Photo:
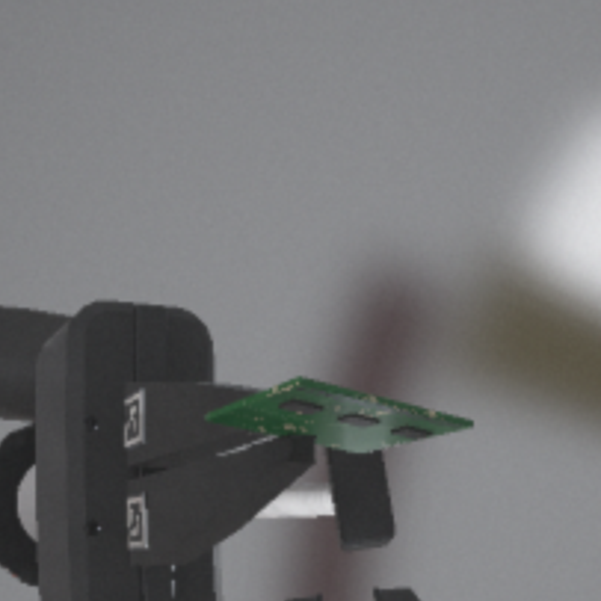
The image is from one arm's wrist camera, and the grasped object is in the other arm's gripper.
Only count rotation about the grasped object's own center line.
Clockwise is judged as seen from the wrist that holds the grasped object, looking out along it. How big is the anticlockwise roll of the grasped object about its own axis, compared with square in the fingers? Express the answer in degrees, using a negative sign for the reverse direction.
9

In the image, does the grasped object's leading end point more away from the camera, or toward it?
toward

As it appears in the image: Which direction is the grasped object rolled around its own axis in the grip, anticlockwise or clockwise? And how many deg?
clockwise, 9°

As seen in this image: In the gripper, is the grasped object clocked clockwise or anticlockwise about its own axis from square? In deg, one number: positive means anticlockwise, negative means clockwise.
-9
